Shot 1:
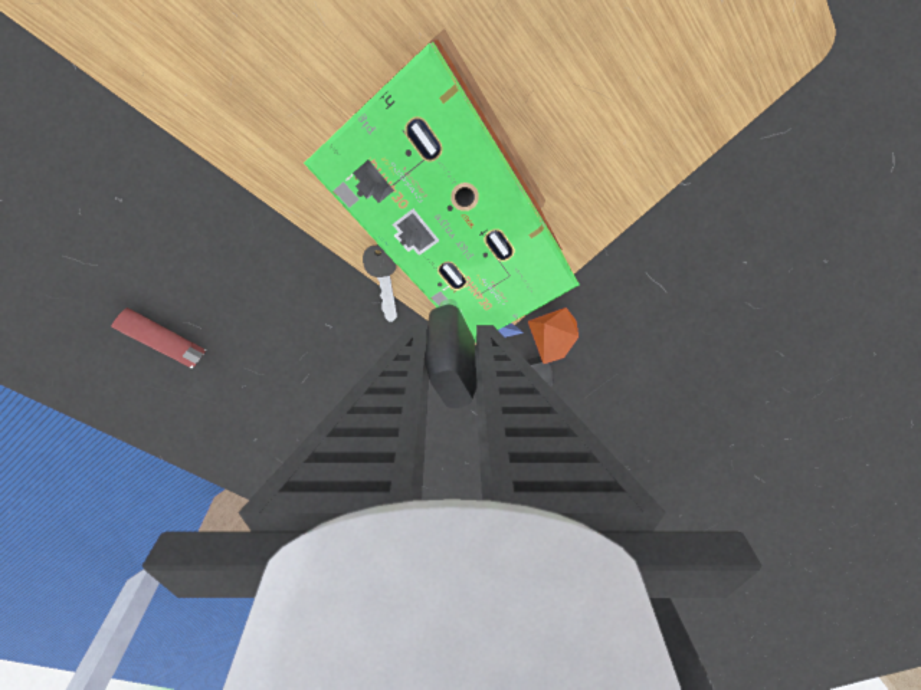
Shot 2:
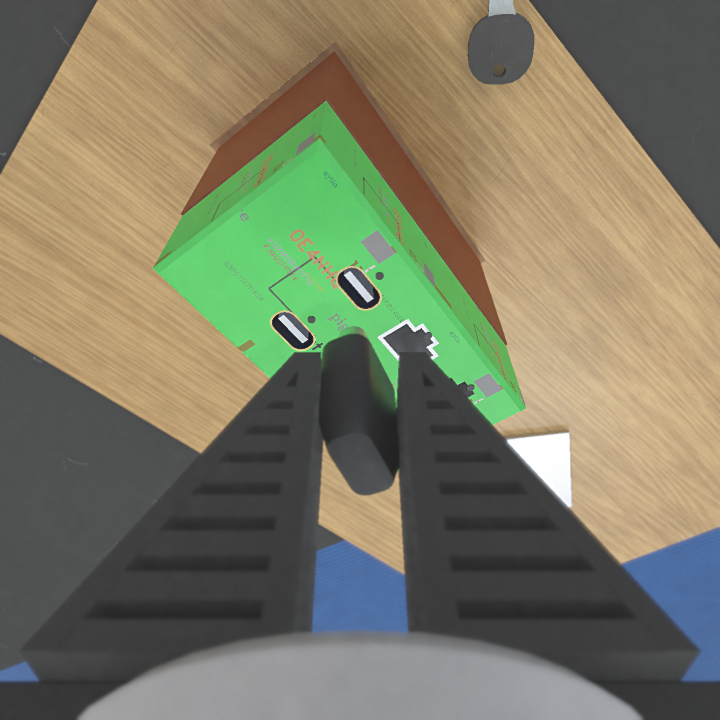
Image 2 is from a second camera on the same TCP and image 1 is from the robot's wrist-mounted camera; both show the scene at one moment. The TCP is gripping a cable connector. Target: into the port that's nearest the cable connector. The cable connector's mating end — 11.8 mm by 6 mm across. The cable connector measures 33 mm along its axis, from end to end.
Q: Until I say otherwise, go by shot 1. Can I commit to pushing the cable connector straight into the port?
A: No. Twist the cable connector 13 degrees counterclockwise, as seen from its tail end. Then slide it straight in.
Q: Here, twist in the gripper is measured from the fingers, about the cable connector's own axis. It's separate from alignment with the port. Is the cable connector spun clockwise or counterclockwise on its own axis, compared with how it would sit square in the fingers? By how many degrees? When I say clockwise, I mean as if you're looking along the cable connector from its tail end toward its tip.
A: Counterclockwise, 23 degrees
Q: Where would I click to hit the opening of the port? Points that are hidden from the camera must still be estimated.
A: [452, 276]
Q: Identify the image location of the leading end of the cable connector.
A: [452, 313]
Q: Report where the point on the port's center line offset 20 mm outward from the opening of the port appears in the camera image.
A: [452, 305]
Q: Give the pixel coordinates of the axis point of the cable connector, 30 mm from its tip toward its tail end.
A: [451, 380]
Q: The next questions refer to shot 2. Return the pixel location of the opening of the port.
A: [358, 288]
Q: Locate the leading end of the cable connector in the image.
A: [358, 348]
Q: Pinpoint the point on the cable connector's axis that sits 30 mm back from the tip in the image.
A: [360, 451]
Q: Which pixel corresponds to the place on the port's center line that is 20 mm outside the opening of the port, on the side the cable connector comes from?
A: [358, 336]
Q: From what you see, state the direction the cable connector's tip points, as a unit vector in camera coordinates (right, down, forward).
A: [-0.01, -0.59, 0.81]
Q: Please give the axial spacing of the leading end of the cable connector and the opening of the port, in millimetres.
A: 24 mm
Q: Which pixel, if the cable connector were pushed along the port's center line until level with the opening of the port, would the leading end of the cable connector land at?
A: [359, 288]
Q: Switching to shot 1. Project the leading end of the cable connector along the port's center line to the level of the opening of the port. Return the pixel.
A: [452, 276]
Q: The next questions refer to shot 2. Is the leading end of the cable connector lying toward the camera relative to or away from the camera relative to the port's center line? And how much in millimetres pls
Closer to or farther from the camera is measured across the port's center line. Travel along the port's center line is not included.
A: 0 mm
